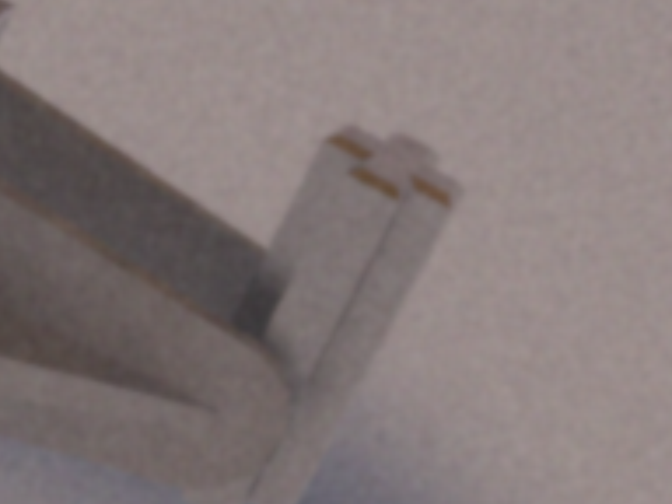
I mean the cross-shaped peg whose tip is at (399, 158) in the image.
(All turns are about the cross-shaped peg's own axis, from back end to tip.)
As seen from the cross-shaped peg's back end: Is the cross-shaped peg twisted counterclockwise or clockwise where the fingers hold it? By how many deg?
Counterclockwise, 11.0 degrees
